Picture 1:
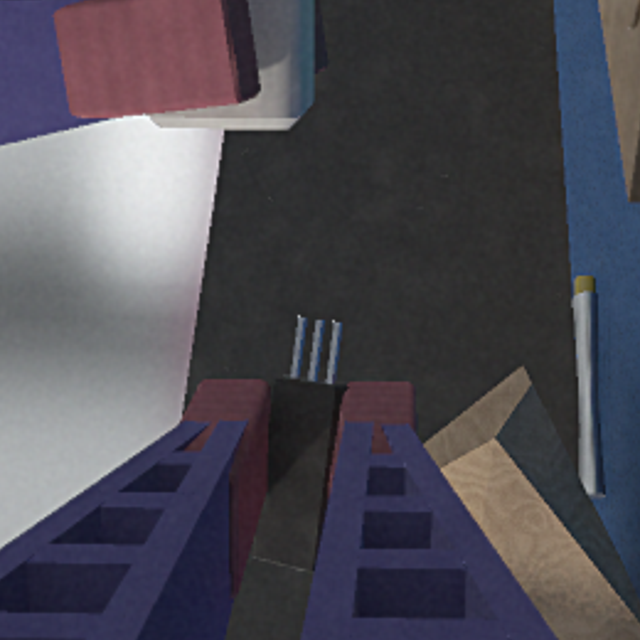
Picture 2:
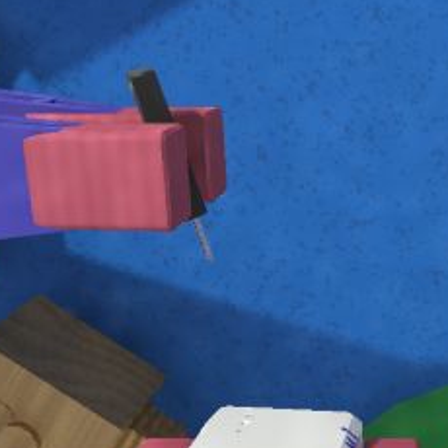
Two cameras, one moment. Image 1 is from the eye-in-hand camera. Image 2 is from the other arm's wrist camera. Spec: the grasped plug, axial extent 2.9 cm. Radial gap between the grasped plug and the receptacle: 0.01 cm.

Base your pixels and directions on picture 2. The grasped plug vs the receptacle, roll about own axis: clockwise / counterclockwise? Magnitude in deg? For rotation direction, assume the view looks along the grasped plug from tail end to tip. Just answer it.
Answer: 27° counterclockwise
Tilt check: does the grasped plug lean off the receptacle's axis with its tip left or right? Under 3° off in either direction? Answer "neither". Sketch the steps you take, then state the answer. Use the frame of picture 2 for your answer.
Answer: Tip at (209, 257)
20 mm back along its center line: (162, 132)
If it were straight, that would be at (199, 125)
The difference has a component of 37.4 px left
At about 6.94 px/mm, that's 37.4 / 6.94 = 5.4 mm
Its tail end leans asin(5.4 / 20) = 16° that way, so its tip points right
So: right
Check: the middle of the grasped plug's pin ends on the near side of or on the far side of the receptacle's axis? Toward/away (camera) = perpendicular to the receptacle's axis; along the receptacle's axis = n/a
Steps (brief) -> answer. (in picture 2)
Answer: Picture 2: tip at (209, 257), receptacle at (245, 422)
Picture 1: tip at (320, 319), receptacle at (250, 123)
Let g be the gap along the axis, d the offset away from picture 2's camera, and s the offset to the right in picture 2
s ≈ -3.6 mm
In picture 2 it looks 25.6 mm out along the axis: 0.9 g + 0.43 d + 0.01 s = 25.6
In picture 1 it looks 8.4 mm across the axis (right is positive): 0.9 d + 0.43 s = 8.4
Solving: g = 23.2 mm, d = 11.1 mm
So: far side
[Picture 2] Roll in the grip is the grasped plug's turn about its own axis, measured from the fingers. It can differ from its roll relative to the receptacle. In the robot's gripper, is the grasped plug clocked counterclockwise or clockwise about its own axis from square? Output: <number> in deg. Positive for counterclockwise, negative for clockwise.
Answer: 27
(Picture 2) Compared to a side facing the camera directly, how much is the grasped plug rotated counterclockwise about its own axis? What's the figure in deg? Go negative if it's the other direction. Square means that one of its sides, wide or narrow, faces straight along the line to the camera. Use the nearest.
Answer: 4
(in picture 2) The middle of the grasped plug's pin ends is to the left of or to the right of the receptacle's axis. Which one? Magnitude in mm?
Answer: 3.6 mm left
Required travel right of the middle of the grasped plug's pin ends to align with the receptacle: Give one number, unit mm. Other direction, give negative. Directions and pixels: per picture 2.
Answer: 3.6
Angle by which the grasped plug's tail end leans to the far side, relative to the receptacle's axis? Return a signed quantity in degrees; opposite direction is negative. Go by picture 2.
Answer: -2
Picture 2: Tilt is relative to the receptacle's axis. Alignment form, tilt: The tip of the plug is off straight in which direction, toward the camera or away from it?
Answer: The tip is off straight by 2° away from the camera.
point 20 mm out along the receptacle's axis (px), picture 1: (251, 279)
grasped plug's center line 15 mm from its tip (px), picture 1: (304, 443)
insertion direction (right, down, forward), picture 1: [0.01, -0.99, -0.15]
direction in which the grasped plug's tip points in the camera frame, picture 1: [0.12, -0.99, 0.10]
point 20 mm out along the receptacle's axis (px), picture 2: (236, 297)
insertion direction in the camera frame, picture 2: [0.02, 0.94, 0.33]
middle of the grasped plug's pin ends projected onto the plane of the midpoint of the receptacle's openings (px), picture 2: (219, 395)
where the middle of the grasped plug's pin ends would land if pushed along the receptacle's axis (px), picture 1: (320, 131)
